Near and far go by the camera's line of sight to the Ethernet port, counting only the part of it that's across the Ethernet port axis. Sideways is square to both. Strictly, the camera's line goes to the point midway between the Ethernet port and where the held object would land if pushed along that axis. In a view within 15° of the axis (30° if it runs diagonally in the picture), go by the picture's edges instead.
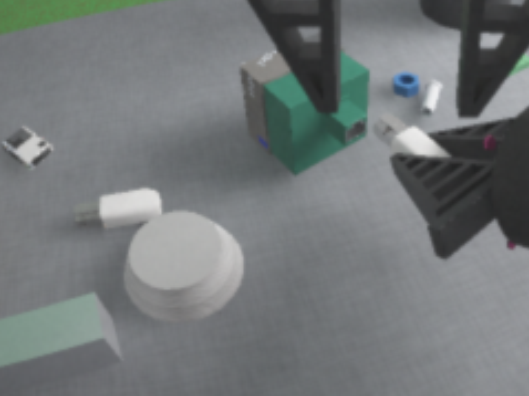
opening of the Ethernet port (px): [356, 130]
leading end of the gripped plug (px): [382, 123]
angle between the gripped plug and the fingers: 29.6°
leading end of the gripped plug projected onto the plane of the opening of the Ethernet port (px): [366, 111]
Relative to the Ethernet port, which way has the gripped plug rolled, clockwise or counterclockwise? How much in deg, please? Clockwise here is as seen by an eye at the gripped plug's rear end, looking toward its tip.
Unclear from this view: probably between 25.0° clockwise and 16.0° counterclockwise. A closer look or another angle would help.
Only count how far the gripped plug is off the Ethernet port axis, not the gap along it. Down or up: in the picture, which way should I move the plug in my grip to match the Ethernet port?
down
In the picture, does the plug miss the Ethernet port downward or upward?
It misses upward in the picture.
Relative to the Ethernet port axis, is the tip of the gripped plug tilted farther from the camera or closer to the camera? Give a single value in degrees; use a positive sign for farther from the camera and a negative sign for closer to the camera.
0.7
